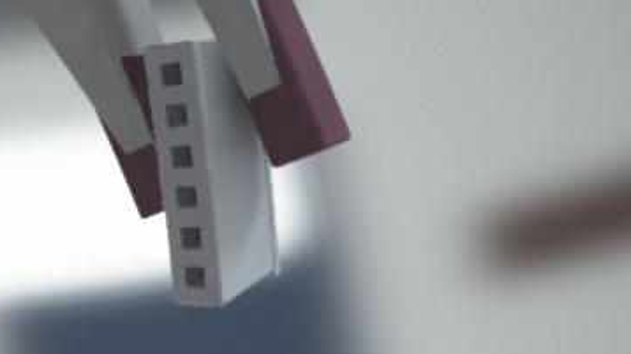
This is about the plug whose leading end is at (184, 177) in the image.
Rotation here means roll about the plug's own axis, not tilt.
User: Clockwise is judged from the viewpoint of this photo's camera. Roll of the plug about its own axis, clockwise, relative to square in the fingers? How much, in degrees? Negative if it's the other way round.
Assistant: 18
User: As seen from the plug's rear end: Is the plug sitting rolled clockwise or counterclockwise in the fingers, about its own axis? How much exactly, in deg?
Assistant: Counterclockwise, 18°
